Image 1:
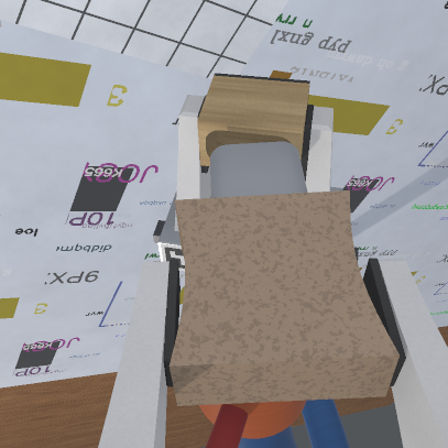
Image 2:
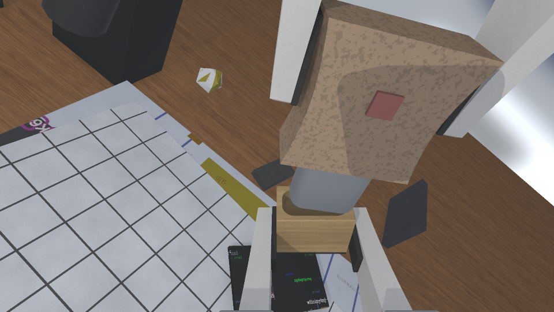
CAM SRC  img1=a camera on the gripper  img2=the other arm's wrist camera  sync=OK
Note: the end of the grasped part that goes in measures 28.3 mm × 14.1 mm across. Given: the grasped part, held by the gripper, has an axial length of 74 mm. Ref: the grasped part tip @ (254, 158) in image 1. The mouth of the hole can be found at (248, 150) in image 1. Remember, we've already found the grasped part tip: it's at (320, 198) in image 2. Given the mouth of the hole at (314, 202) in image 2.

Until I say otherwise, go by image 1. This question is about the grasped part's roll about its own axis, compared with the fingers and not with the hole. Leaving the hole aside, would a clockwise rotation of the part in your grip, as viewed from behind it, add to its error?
No

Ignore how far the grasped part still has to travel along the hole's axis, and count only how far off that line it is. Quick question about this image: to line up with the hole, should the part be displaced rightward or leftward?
It should be displaced leftward.

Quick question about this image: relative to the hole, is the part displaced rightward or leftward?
It's displaced rightward.

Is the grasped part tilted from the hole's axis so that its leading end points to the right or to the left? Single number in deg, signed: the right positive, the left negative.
-13

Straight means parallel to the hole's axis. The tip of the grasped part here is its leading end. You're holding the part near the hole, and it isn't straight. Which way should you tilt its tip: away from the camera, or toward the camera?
toward

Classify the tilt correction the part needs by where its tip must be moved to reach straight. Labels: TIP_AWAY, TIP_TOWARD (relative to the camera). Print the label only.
TIP_TOWARD
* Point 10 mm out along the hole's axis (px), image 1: (243, 171)
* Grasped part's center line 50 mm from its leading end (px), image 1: (270, 290)
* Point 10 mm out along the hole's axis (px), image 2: (316, 187)
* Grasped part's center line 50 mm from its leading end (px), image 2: (369, 102)
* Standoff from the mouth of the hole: 3.3 mm
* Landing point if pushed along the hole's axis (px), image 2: (319, 203)
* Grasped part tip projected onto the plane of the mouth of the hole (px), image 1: (255, 152)

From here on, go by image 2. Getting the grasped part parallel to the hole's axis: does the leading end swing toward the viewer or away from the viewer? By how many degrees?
Away, 4 degrees
